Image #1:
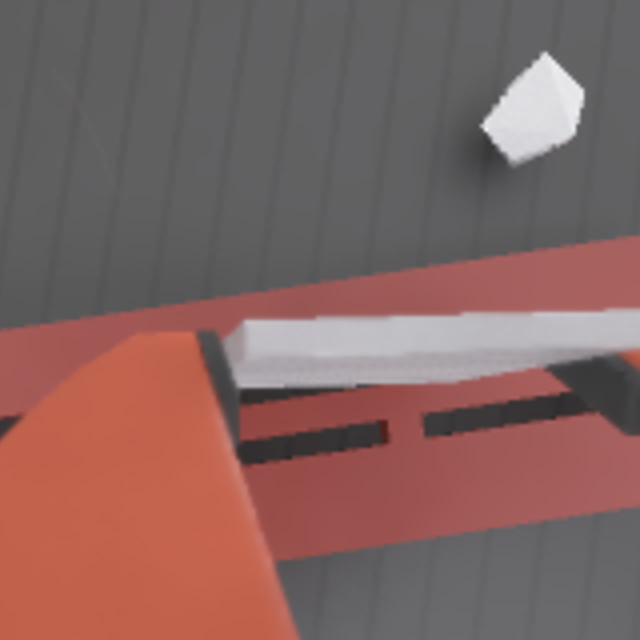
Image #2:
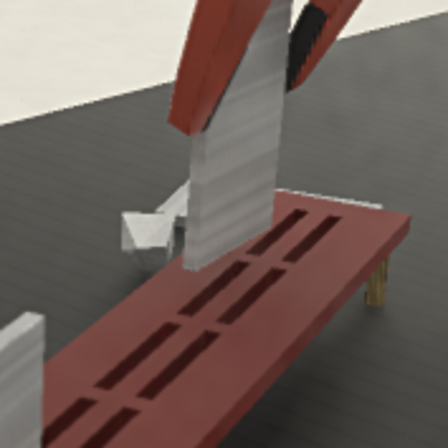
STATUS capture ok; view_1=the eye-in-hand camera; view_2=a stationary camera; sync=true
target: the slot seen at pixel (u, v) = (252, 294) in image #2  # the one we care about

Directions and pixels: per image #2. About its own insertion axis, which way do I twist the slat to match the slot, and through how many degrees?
Counterclockwise, through 7 degrees.
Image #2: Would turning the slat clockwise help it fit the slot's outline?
No.
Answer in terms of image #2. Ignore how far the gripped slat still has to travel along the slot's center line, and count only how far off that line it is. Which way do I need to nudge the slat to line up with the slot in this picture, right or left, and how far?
Right, 6.0 mm
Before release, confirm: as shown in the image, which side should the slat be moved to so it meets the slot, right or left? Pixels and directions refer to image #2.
Right
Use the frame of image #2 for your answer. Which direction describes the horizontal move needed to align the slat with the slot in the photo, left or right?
Right
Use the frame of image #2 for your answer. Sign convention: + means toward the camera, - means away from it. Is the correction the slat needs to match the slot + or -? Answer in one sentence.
The correction is +.
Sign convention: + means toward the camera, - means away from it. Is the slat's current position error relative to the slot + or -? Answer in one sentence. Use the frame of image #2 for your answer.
The error is -.
